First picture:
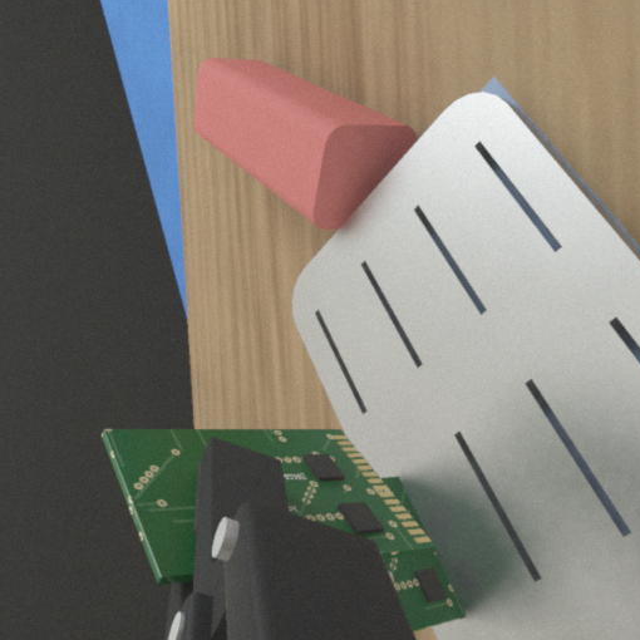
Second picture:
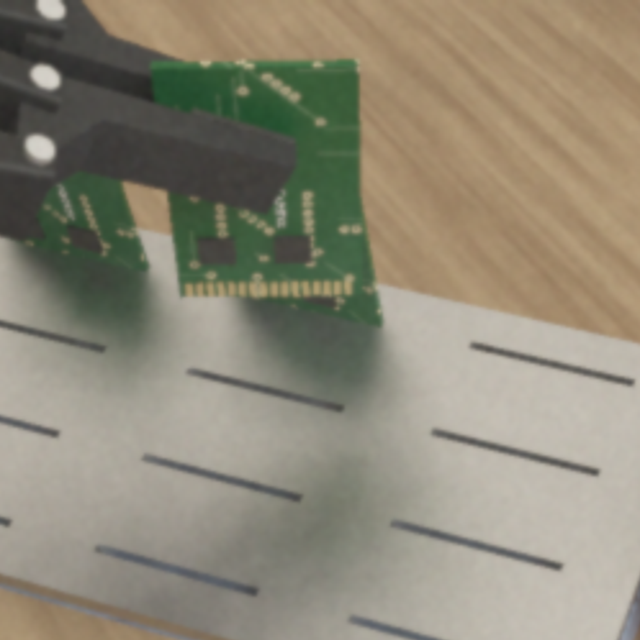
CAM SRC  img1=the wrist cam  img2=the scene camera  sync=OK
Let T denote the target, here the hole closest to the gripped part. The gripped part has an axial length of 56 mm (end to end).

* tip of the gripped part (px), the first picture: (383, 485)
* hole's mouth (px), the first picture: (495, 501)
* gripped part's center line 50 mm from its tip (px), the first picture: (160, 496)
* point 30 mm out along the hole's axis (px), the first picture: (408, 513)
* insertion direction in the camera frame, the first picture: [0.80, 0.11, 0.59]
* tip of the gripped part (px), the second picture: (271, 293)
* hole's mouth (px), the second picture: (264, 389)
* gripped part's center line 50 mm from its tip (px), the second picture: (257, 90)
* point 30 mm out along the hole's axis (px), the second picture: (238, 297)
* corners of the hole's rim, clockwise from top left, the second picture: (188, 366), (345, 405), (341, 413), (185, 374)
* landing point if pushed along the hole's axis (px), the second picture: (296, 392)
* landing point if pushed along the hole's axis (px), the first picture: (476, 476)

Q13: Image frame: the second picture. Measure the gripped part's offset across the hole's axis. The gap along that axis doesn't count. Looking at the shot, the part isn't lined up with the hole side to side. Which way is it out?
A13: Right

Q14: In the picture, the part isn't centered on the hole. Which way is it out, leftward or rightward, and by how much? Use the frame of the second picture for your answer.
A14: Rightward, 6 mm

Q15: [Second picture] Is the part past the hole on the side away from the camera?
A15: No

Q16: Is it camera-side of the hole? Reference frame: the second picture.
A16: Yes.

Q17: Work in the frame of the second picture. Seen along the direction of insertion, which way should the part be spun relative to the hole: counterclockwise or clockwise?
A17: It should be spun clockwise.

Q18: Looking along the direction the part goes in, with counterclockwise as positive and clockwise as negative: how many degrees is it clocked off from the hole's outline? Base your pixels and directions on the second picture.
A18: 22°

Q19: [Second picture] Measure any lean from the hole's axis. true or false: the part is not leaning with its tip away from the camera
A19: true

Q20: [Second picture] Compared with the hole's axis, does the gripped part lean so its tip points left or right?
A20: left

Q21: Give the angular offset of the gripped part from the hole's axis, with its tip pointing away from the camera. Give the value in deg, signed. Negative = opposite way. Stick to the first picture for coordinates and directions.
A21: -7

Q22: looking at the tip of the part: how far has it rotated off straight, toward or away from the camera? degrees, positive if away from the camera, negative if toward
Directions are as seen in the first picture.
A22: -7°
